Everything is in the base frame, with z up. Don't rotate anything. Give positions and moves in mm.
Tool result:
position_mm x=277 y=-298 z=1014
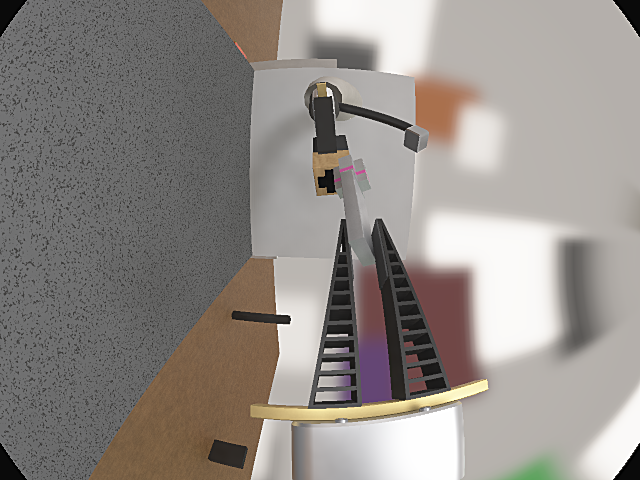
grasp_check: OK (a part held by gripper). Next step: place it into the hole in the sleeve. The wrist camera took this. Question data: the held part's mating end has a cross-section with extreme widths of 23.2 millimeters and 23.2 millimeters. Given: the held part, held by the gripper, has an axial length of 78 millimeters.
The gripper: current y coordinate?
-298 mm
